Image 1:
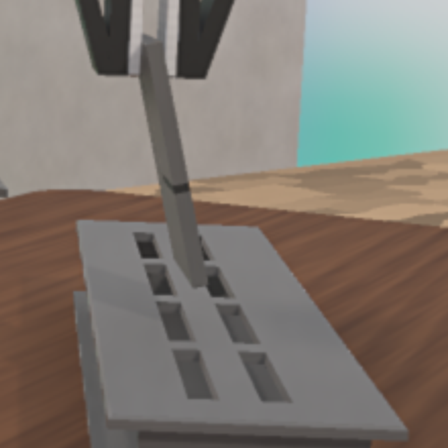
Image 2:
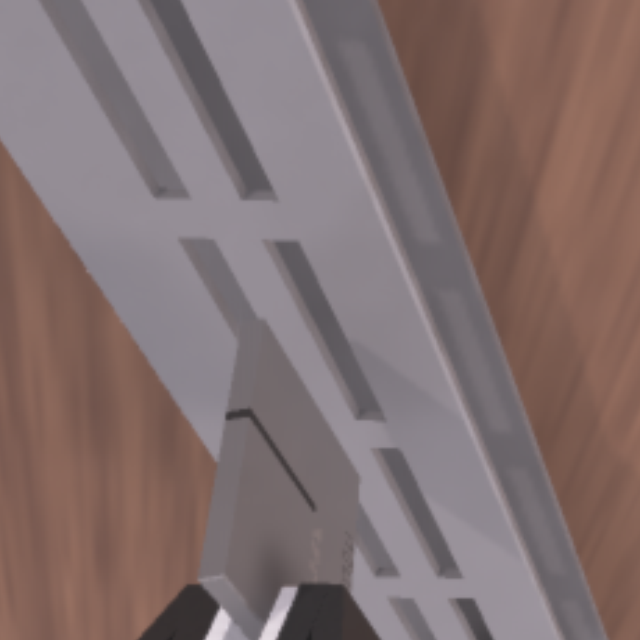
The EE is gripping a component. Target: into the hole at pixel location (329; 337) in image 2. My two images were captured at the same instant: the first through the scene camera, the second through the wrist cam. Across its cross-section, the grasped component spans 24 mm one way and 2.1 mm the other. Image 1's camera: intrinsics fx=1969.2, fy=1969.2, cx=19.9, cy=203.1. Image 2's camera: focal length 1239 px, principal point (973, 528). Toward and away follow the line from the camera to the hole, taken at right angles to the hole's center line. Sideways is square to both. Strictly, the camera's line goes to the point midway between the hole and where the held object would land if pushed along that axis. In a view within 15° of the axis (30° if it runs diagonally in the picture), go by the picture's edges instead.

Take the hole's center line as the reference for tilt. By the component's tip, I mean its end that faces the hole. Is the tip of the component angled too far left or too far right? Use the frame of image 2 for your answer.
Too far left
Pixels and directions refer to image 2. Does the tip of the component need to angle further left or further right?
Further right
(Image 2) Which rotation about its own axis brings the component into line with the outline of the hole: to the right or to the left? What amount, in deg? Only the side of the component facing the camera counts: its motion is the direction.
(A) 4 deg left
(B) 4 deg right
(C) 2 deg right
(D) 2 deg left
C
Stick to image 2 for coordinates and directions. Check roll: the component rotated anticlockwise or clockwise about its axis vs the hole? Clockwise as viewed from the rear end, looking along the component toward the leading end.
anticlockwise
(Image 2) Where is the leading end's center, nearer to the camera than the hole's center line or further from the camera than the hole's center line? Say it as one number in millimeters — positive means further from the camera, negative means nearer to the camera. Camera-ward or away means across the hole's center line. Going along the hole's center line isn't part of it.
4.5
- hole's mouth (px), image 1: (175, 320)
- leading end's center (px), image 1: (190, 272)
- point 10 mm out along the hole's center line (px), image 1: (178, 246)
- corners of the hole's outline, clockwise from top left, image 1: (155, 301), (180, 302), (196, 341), (168, 340)
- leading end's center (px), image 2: (305, 403)
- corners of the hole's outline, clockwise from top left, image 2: (261, 239), (298, 240), (386, 421), (355, 420)
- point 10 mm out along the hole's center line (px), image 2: (296, 405)
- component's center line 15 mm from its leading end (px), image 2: (292, 512)
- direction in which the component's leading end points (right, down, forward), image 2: [-0.23, -0.77, 0.59]
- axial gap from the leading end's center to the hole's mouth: 5.9 mm
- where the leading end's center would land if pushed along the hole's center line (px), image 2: (323, 364)
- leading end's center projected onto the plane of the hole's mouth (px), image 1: (188, 315)
